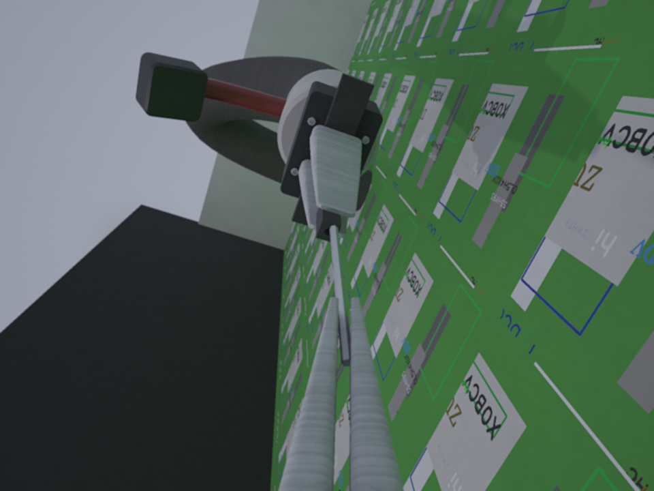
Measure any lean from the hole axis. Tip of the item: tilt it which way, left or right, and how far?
2° to the right

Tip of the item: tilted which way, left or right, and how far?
2° to the left

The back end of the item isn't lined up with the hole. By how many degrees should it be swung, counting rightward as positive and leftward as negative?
-2°

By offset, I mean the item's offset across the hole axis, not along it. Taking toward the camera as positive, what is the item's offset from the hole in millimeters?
4.2 mm

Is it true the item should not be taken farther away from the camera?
No

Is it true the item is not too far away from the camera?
Yes

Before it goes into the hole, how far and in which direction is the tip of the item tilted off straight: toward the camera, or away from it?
2° toward the camera

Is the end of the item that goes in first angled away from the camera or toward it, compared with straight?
toward

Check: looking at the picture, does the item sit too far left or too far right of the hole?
Too far right
